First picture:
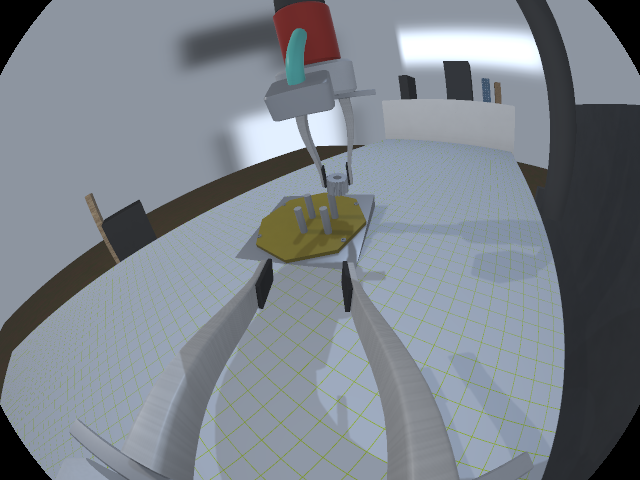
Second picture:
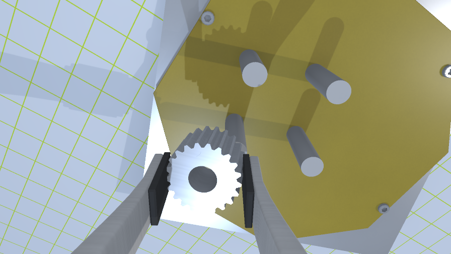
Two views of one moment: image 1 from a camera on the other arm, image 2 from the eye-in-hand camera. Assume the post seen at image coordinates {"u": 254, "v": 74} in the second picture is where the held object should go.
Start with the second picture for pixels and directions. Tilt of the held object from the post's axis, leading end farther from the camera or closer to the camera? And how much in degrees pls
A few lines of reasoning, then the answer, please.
Leading end at (211, 157)
10 mm back along its center line: (207, 168)
If it were straight, that would be at (210, 170)
The difference has a component of 1.7 px closer to the camera
At about 2.43 px/mm, that's 1.7 / 2.43 = 0.7 mm
Its back end leans asin(0.7 / 10) = 4° that way, so its leading end points farther from the camera
Final answer: Farther, 4°
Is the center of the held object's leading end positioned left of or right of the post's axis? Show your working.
Leading end at (211, 157), post at (254, 74)
Gap along the axis ≈ 3.5 mm
Pushed straight on, it lands at (212, 153)
Its miss has a component of 45.3 px left
Scale that way ≈ 2.6 px/mm
Offset = 45.3 / 2.6 = 17.4 mm
Final answer: Left
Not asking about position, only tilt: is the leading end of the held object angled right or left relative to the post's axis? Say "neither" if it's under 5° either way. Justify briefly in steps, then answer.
Leading end at (211, 157)
10 mm back along its center line: (207, 168)
If it were straight, that would be at (210, 170)
The difference has a component of 3.2 px left
At about 2.75 px/mm, that's 3.2 / 2.75 = 1.2 mm
Its back end leans asin(1.2 / 10) = 7° that way, so its leading end points right
Final answer: Right
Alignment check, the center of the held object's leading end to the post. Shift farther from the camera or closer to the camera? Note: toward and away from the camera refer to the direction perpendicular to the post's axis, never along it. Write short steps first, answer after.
The second picture: leading end at (211, 157), post at (254, 74)
The first picture: leading end at (337, 190), post at (323, 208)
Let g be the gap along the axis, d the offset away from the second picture's camera, and s the offset to the right in the second picture
s ≈ -17.4 mm
In the second picture it looks 23.8 mm out along the axis: 0.22 g + 0.92 d + 0.33 s = 23.8
In the first picture it looks 17.0 mm out along the axis: 0.87 g + 0.49 d + 0.08 s = 17.0
Solving: g = 3.5 mm, d = 31.3 mm
Final answer: Closer
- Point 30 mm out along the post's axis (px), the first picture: (317, 184)
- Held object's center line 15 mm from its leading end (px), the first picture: (337, 179)
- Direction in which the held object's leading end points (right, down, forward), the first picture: [0.09, 0.73, 0.68]
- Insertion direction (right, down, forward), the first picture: [0.20, 0.77, 0.61]
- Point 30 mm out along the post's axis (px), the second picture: (263, 98)
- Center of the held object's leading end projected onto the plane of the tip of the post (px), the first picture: (338, 193)
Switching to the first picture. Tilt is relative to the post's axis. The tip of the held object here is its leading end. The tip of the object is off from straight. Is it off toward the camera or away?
away
